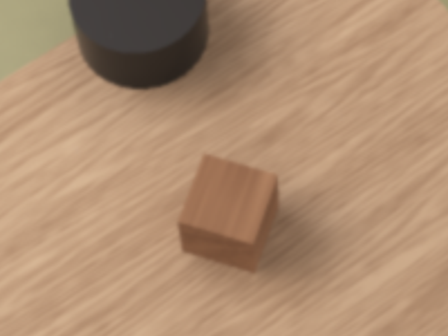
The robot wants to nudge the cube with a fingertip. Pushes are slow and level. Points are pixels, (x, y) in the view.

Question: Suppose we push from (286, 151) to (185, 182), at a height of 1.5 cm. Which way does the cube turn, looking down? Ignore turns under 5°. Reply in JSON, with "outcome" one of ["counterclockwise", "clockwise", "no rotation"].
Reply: {"outcome": "counterclockwise"}
